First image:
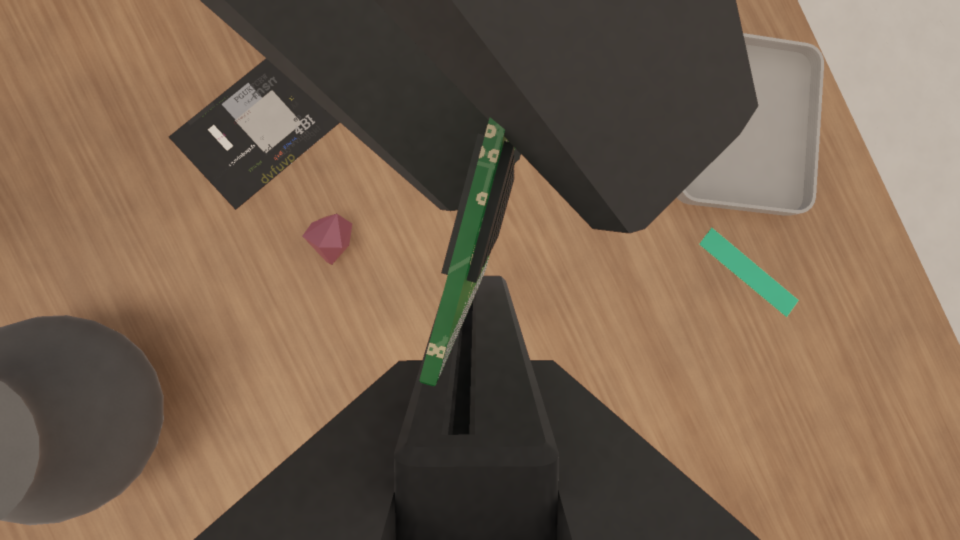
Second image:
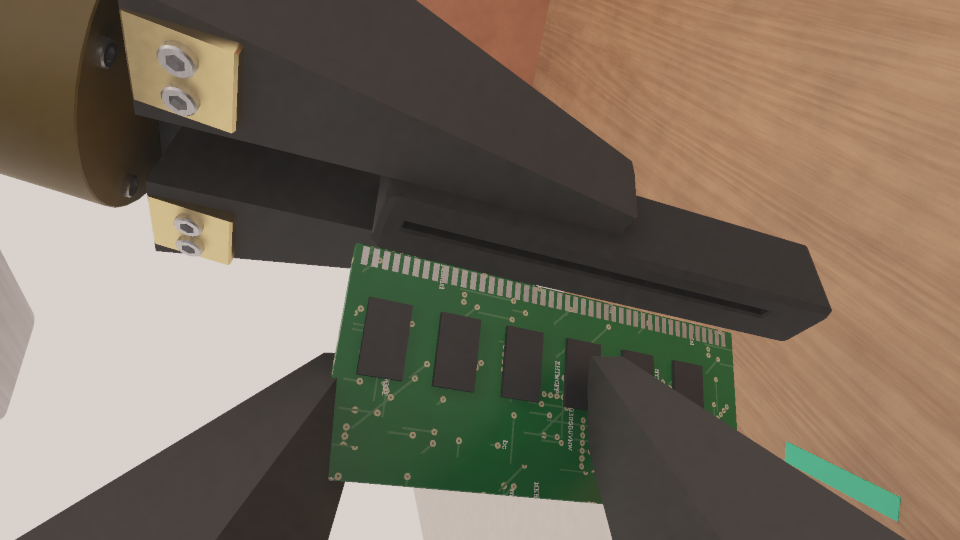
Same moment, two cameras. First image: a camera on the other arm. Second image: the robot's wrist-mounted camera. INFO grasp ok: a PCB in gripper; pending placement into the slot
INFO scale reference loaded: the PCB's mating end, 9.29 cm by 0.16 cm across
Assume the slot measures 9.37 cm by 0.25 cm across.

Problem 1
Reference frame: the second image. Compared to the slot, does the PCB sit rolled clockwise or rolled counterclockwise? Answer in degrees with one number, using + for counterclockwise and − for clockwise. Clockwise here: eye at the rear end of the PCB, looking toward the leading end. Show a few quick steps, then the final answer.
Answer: Across its leading end, its midline runs from (368,246) to (721,331)
Matched to the slot, that would run from (364,251) to (731,329)
So it's rolled about 4° clockwise
Answer: -4
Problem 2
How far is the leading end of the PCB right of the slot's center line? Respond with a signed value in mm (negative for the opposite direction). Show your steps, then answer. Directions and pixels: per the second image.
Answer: Leading end at (567,294), slot at (603,275)
Gap along the axis ≈ 7.1 mm
Pushed straight in, it lands at (565,267)
Its miss has a component of 37.2 px left
Scale that way ≈ 4.51 px/mm
Offset = 37.2 / 4.51 = 8.2 mm
Answer: -8.2
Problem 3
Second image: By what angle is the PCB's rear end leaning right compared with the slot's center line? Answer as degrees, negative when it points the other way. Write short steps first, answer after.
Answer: Leading end at (567,294)
30 mm back along its center line: (561,438)
If it were straight, that would be at (579,431)
The difference has a component of 20.4 px left
At about 5.25 px/mm, that's 20.4 / 5.25 = 3.9 mm
Its rear end leans asin(3.9 / 30) = 7° that way, so its leading end points right
Answer: -7
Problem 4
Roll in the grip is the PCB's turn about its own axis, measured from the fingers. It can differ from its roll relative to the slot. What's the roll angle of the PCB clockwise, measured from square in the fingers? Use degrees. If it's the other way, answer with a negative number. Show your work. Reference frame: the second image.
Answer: Across its leading end, its midline runs from (368,246) to (721,331)
Square in the fingers, that would run from (365,275) to (772,313)
So it's rolled about 24° clockwise
Answer: 24
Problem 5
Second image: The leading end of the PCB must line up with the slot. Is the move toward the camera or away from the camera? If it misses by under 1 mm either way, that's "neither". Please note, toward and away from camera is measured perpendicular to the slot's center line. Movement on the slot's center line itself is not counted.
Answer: Away
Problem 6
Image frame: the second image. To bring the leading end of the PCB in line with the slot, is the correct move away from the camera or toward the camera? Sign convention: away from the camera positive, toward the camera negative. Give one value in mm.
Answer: 4.8
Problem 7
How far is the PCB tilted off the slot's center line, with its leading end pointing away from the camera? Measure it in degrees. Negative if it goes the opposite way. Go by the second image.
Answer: -13
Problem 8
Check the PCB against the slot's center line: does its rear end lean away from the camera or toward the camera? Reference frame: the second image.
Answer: Away
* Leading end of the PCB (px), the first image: (467,301)
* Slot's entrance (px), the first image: (465,327)
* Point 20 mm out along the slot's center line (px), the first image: (465,223)
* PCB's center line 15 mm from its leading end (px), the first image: (490,218)
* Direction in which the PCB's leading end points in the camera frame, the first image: [-0.26, 0.96, 0.13]
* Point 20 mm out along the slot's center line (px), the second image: (613,355)
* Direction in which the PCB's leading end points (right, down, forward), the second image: [0.09, -0.94, 0.34]
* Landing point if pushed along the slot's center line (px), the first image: (467,340)
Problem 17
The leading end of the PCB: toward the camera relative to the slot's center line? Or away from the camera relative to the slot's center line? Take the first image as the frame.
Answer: Toward
